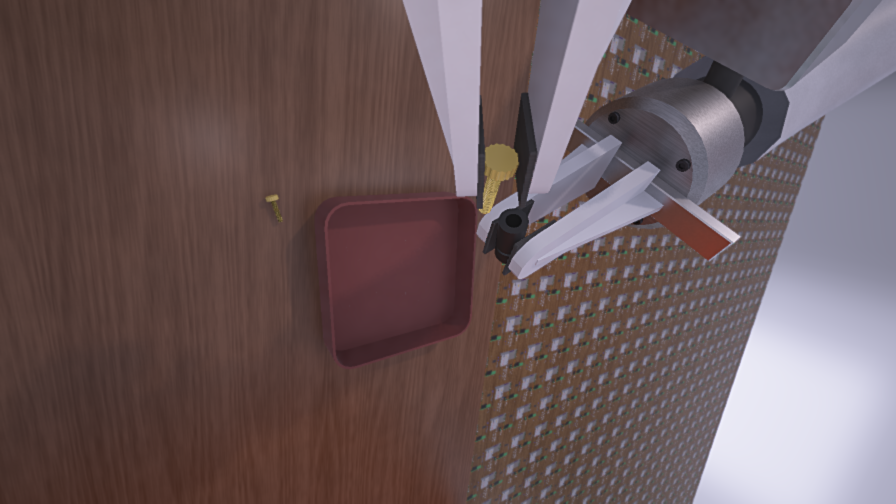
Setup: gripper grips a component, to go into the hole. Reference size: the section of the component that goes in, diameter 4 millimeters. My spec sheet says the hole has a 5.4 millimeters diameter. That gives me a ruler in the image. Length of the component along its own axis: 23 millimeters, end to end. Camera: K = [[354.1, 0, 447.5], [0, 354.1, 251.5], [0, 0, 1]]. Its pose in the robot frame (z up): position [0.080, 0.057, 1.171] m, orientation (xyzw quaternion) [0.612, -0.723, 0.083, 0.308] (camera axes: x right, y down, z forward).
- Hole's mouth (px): (513, 220)
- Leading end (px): (484, 208)
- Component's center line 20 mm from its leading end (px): (498, 165)
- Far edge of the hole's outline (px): (514, 213)
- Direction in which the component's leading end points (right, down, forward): [-0.09, 0.46, 0.88]
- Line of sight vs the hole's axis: 33°
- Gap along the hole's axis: 6.7 mm
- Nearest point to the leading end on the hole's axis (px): (515, 209)
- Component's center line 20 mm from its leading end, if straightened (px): (487, 165)
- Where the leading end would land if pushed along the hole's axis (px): (484, 220)
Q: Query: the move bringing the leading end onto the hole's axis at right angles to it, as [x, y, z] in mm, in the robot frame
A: [-0.4, -7.6, 5.8]
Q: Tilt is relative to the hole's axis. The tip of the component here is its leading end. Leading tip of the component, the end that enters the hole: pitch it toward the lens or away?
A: Away
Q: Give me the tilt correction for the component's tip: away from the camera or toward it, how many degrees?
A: Away from the camera, 2°
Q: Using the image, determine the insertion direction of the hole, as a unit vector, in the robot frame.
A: [-0.74, -0.38, -0.55]
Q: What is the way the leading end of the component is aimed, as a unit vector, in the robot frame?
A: [-0.73, -0.26, -0.63]
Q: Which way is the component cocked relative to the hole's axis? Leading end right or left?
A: Left
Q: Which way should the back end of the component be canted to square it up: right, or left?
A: It should be canted left.
